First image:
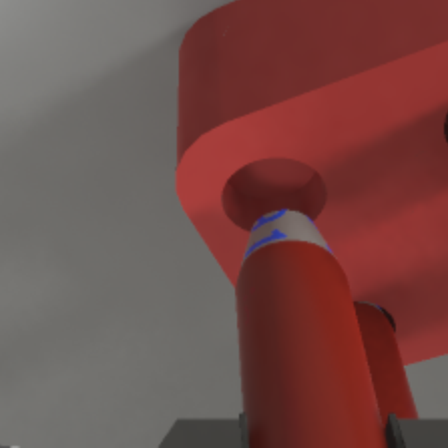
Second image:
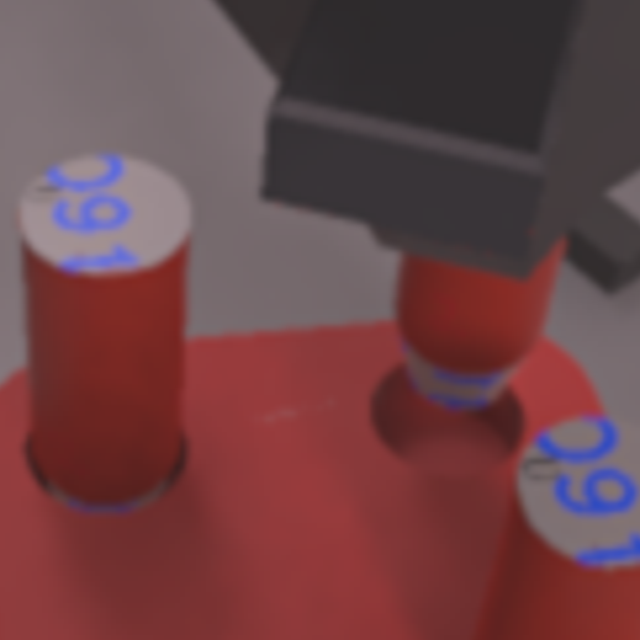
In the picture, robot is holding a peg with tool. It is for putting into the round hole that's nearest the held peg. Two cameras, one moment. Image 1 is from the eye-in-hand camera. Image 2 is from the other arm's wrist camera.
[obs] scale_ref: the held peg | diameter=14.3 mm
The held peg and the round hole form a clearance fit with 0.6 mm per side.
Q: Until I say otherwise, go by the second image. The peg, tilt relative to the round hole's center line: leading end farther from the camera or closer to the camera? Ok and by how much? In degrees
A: 0 degrees
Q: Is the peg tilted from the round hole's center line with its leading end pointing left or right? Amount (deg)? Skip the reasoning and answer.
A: 0 degrees
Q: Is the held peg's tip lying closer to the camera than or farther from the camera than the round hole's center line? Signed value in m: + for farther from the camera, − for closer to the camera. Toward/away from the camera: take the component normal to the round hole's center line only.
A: -0.0005
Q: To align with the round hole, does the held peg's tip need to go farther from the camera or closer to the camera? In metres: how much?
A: Farther, 0.0005 m
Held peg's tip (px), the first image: [283, 234]
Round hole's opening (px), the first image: [274, 197]
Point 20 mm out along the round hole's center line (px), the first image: [293, 324]
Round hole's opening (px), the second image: [448, 414]
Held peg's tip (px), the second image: [456, 372]
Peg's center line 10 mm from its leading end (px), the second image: [471, 297]
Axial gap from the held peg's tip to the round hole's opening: 0.0066 m
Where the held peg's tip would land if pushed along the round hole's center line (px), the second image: [447, 418]
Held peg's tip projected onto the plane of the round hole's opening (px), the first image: [277, 197]
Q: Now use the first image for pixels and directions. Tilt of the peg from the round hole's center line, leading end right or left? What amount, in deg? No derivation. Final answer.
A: 0 degrees
